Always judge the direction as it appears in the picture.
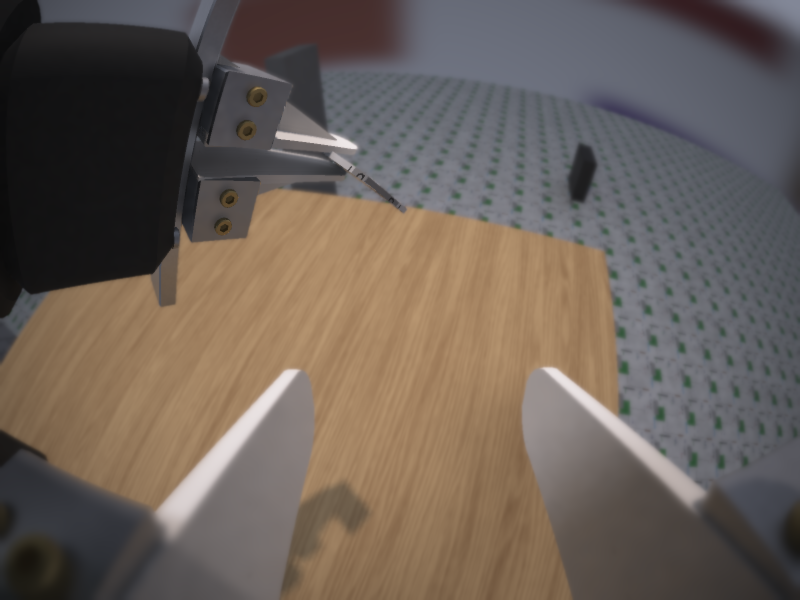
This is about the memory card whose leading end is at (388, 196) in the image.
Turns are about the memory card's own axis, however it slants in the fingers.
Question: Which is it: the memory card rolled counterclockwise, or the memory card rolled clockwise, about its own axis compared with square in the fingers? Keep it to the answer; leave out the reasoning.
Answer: Clockwise
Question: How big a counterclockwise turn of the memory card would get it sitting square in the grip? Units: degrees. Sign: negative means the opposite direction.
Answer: 22.2
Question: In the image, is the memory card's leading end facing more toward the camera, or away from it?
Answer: Toward
